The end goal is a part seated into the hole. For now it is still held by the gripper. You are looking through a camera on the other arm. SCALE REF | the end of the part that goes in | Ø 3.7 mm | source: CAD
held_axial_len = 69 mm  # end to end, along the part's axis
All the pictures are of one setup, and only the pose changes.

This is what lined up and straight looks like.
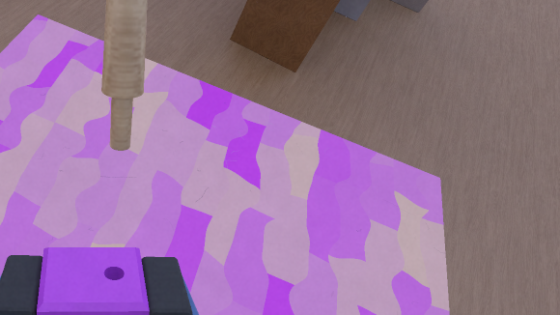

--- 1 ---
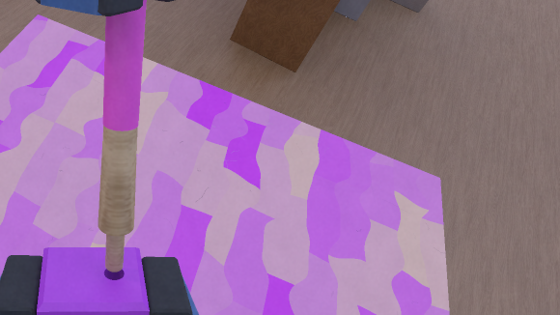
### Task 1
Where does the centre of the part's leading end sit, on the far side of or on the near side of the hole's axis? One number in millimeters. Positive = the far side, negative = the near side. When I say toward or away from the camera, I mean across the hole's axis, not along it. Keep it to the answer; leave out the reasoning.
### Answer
0.1

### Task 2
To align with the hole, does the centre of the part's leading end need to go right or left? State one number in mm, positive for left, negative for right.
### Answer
-0.1

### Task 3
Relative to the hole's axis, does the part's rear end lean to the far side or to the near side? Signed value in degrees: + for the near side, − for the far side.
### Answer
0.1
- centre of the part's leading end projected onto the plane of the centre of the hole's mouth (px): (113, 272)

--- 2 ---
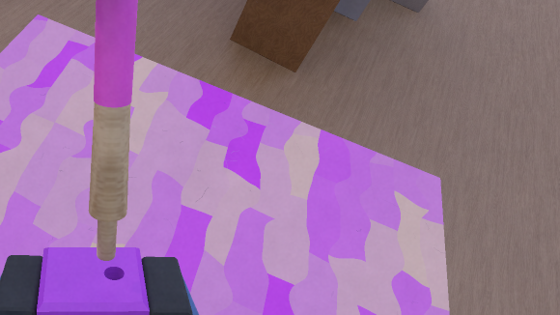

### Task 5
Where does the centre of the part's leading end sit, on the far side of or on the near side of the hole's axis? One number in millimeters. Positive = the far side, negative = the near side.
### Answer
-3.2

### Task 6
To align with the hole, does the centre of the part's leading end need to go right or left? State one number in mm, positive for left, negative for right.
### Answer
-1.8

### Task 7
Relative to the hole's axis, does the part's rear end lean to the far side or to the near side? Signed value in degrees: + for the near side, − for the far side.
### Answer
0.0
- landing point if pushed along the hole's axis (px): (104, 283)

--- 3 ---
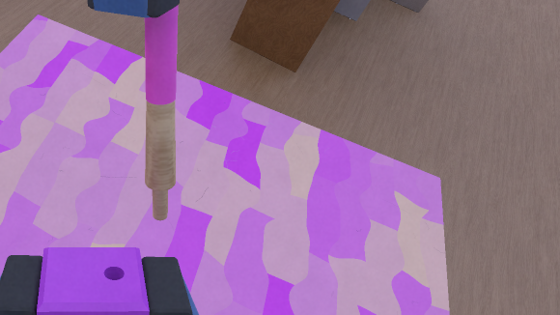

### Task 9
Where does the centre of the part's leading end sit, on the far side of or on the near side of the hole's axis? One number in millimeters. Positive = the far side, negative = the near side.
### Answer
21.5

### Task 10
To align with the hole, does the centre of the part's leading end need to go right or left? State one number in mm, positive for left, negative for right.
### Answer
9.2

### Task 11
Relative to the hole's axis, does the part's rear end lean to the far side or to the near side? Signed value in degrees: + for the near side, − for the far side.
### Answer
6.2
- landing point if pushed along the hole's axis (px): (159, 217)

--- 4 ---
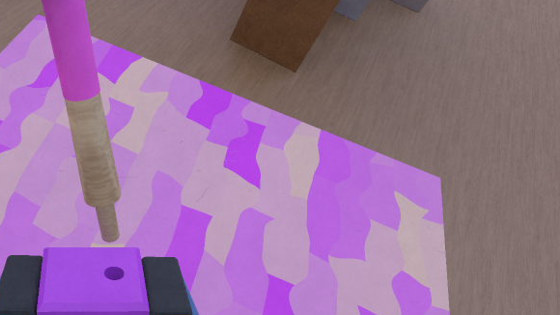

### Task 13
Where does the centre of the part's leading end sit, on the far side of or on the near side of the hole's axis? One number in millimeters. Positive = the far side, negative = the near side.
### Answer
0.9

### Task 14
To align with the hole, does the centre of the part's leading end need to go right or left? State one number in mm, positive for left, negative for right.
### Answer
-1.0

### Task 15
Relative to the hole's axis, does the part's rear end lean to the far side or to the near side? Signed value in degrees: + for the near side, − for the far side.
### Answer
5.8
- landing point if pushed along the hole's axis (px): (109, 270)

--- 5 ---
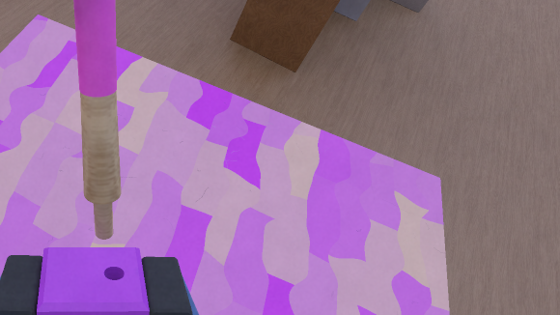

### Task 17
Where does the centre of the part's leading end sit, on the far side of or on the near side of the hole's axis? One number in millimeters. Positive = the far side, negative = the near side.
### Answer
1.7

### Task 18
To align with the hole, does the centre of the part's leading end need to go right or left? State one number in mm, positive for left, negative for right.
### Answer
-2.3

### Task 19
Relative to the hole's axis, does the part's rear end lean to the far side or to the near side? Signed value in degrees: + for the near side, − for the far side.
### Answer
5.7
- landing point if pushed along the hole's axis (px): (103, 267)

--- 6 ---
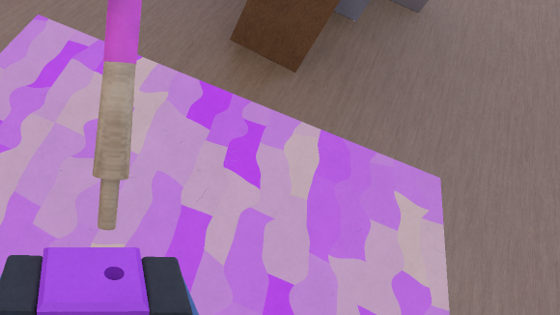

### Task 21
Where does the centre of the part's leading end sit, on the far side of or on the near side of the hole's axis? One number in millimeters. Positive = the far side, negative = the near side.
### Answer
0.7

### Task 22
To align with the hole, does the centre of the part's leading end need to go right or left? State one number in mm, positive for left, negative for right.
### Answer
-1.9

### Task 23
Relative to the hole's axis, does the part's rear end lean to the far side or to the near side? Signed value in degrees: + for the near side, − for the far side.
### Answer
-18.6
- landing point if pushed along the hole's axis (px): (104, 270)

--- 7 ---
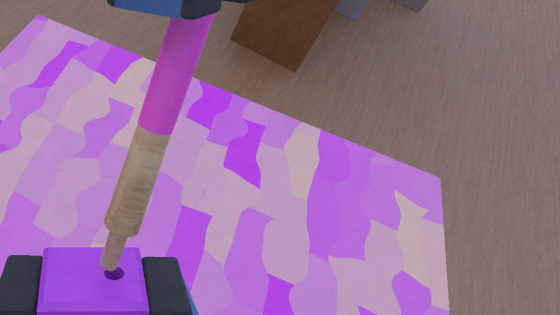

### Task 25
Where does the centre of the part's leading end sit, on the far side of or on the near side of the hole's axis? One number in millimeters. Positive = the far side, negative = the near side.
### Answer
-1.0

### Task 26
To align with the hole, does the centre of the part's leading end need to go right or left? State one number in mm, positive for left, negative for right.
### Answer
-1.3

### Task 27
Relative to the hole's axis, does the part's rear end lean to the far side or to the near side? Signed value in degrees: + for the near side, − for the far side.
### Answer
0.8
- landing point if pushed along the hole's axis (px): (107, 276)
